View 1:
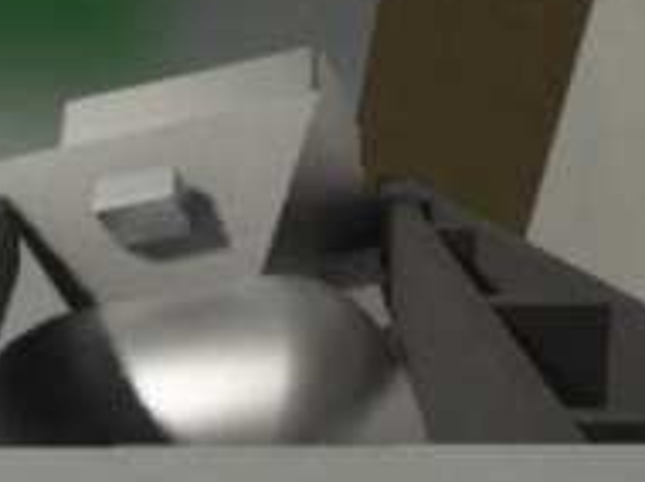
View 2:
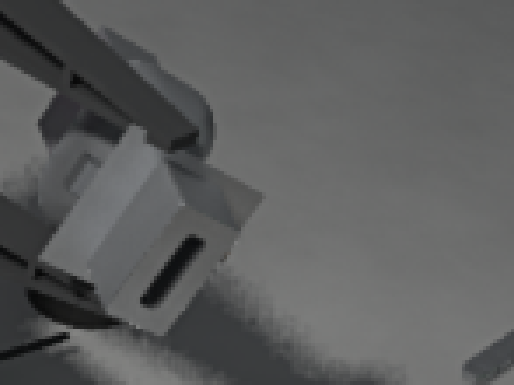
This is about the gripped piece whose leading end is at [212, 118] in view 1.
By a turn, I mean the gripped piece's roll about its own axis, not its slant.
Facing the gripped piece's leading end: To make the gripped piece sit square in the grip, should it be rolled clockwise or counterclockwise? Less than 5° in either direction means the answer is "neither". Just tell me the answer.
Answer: counterclockwise
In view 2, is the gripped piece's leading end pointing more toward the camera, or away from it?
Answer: toward
